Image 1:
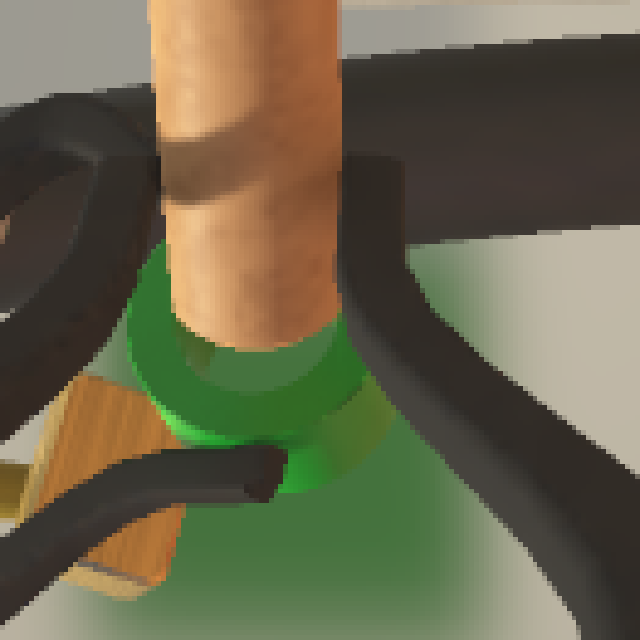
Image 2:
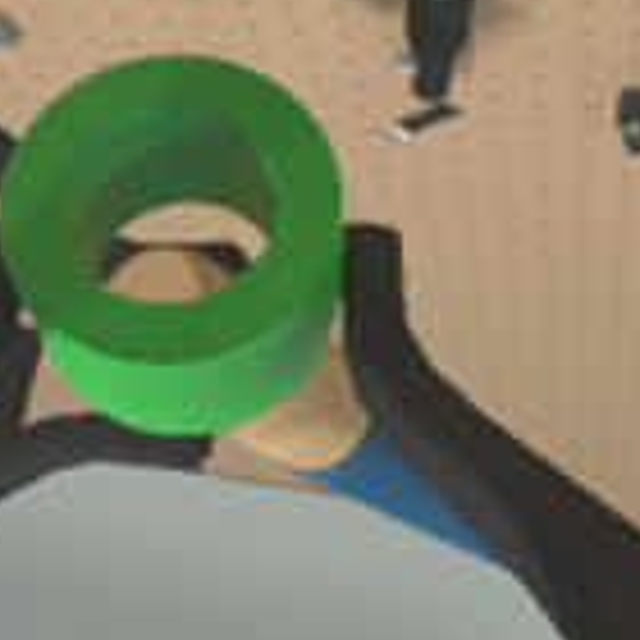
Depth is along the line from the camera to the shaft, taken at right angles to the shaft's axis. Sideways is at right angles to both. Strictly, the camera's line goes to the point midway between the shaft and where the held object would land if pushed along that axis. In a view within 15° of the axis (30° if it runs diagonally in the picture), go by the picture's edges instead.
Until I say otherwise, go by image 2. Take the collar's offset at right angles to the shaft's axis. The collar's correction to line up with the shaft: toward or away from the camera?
Away
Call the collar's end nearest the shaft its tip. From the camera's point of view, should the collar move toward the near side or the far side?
Toward the far side.
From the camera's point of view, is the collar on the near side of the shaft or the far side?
The near side.
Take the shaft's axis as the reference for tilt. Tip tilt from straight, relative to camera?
26.7° away from the camera.
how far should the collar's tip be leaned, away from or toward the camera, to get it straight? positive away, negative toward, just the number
-26.7°
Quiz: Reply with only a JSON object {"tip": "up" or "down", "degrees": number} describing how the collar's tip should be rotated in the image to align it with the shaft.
{"tip": "up", "degrees": 16.4}
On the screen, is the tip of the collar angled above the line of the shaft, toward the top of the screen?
No
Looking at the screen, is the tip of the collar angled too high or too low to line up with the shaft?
Too low
